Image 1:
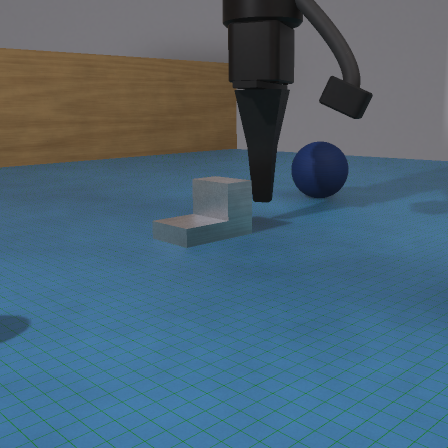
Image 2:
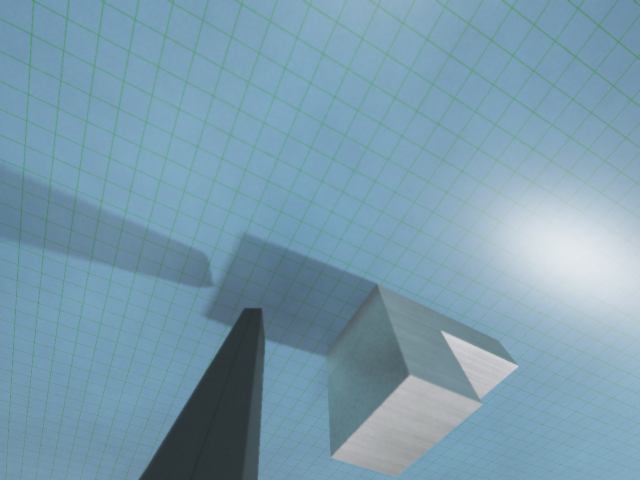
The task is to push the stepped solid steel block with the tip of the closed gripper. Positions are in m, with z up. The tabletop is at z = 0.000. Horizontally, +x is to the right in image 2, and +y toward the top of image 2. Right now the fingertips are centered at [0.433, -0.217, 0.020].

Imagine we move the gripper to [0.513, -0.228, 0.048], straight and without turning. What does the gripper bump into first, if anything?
The stepped solid steel block

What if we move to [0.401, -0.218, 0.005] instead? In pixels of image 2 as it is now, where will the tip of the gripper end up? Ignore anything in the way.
[187, 300]
